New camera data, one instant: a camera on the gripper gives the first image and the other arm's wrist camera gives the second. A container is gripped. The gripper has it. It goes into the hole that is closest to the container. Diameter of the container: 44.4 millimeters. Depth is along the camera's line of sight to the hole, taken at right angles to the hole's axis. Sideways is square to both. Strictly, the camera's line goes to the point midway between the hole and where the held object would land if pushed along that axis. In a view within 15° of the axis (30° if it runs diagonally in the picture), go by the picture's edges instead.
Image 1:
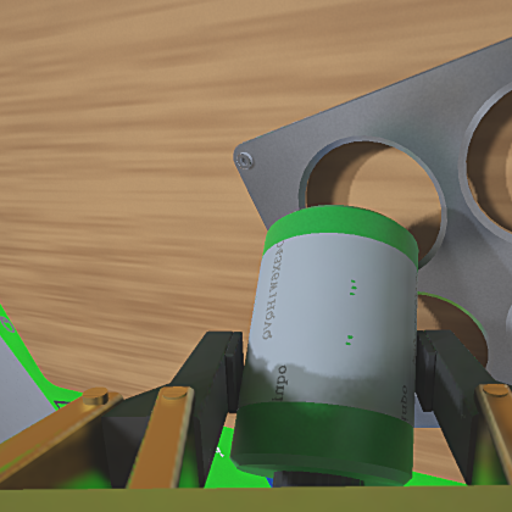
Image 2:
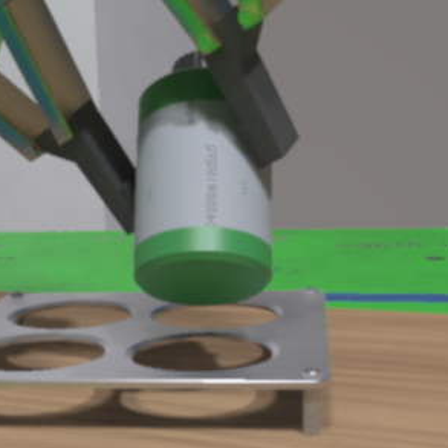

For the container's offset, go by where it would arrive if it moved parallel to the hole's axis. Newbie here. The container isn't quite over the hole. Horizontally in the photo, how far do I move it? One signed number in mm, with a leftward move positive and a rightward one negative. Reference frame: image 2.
+0.7 mm
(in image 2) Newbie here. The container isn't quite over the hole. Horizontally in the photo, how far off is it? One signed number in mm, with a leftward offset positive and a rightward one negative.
-0.7 mm
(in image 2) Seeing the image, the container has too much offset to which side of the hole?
The right
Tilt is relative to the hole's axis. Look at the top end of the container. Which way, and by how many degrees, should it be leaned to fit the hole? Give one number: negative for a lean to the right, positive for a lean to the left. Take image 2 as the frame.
+2°
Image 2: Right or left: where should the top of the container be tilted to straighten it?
left
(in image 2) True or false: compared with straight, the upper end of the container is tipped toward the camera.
False
